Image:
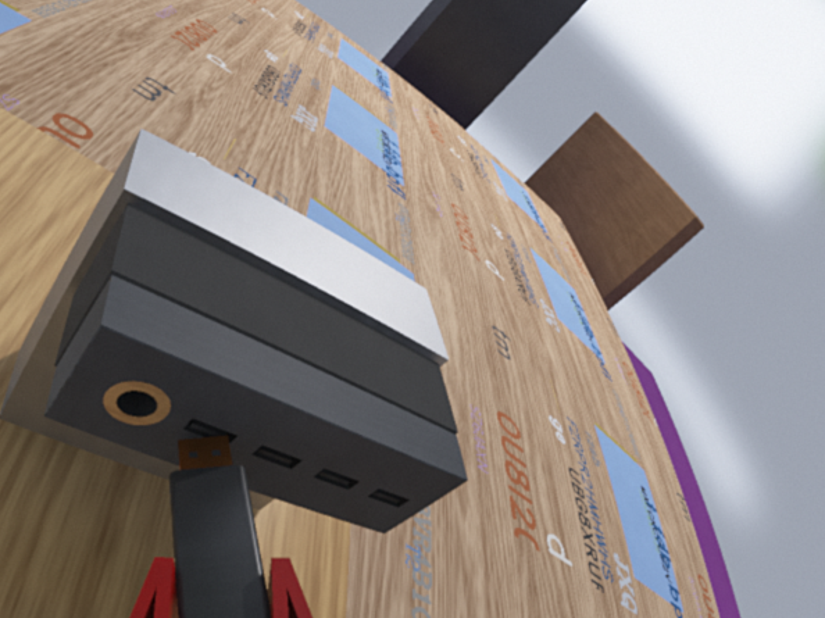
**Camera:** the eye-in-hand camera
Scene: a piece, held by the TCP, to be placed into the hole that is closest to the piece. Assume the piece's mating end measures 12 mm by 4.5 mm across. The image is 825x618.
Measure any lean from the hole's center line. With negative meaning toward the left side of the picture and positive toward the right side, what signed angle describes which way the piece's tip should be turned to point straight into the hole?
+6°
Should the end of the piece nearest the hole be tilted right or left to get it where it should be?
right
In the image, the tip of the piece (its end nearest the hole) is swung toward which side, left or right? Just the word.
left
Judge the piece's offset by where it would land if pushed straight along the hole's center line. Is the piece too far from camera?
Yes
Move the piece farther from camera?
No
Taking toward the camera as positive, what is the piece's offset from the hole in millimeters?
-3 mm
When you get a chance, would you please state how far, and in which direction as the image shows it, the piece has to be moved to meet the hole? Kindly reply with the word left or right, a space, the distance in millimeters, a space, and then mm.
right 2 mm
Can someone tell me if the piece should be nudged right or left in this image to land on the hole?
It should be nudged right.
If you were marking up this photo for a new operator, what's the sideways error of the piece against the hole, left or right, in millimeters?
Left, 2 mm
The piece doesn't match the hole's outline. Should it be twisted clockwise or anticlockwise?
clockwise
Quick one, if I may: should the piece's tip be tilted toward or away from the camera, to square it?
Toward
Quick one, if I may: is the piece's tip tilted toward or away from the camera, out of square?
Away
